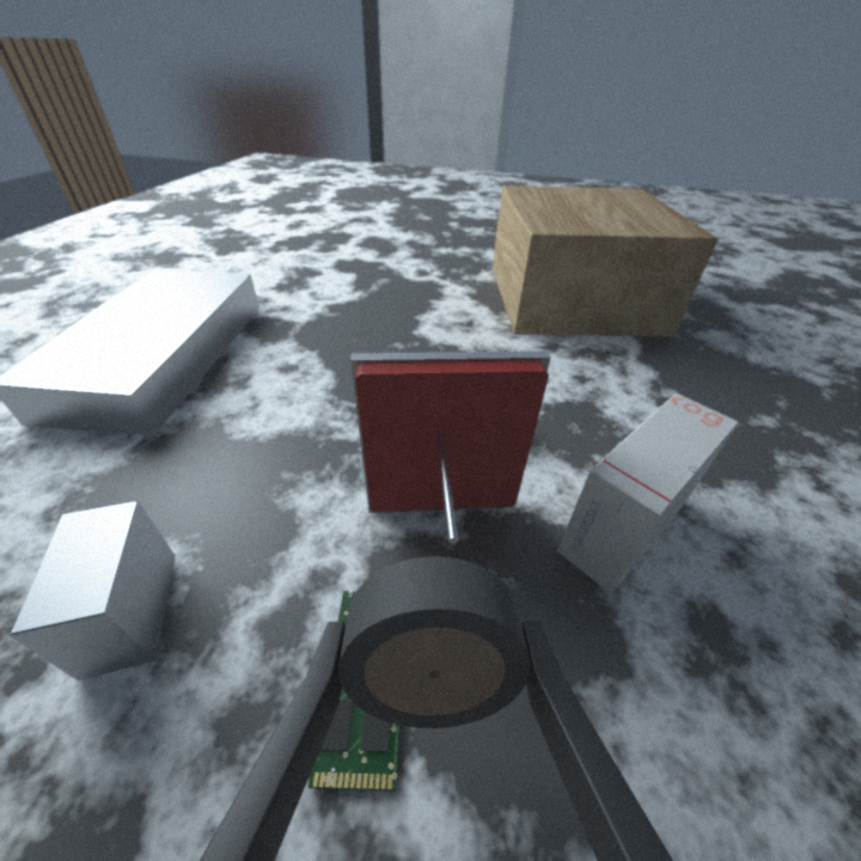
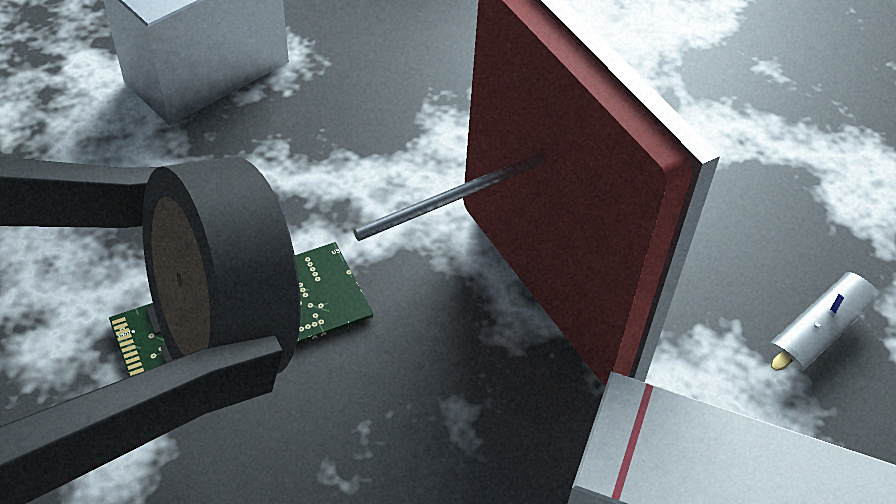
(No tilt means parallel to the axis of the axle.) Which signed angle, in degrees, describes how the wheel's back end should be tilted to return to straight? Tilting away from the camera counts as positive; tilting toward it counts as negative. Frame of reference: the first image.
+15°
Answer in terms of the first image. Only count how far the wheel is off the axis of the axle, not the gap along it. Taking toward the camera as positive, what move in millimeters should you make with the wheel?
6.1 mm
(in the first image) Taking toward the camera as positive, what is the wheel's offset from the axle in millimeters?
-6.1 mm
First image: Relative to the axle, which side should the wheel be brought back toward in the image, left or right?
Right
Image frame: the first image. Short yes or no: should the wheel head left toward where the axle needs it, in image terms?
No
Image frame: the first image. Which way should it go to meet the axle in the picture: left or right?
Right
